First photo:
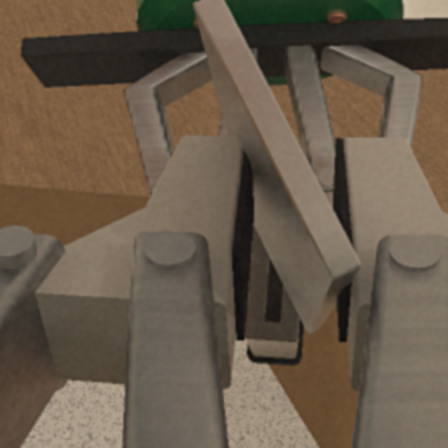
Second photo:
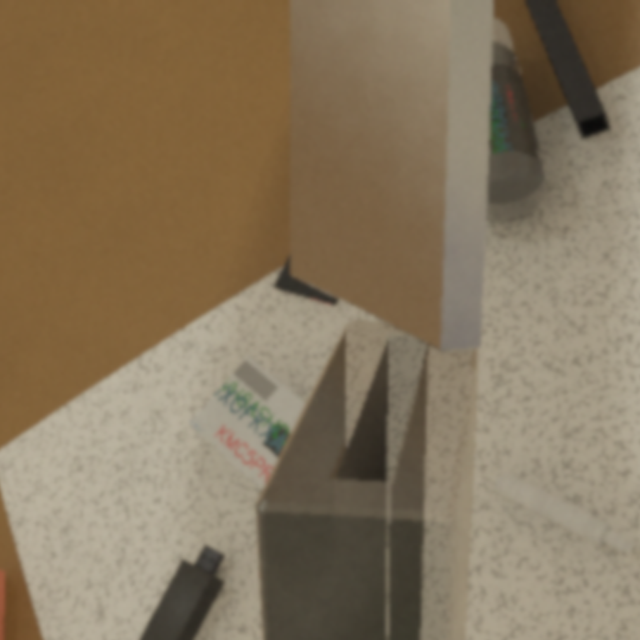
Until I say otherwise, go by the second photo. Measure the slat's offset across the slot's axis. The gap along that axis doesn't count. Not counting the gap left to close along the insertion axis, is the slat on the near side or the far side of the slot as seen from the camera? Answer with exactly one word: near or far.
far
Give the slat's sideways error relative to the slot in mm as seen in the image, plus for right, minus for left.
-1.2 mm
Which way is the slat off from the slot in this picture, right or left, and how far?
Left, 1.2 mm
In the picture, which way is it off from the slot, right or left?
left
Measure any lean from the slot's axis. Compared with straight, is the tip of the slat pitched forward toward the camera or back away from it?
The tip is pitched forward toward the camera.
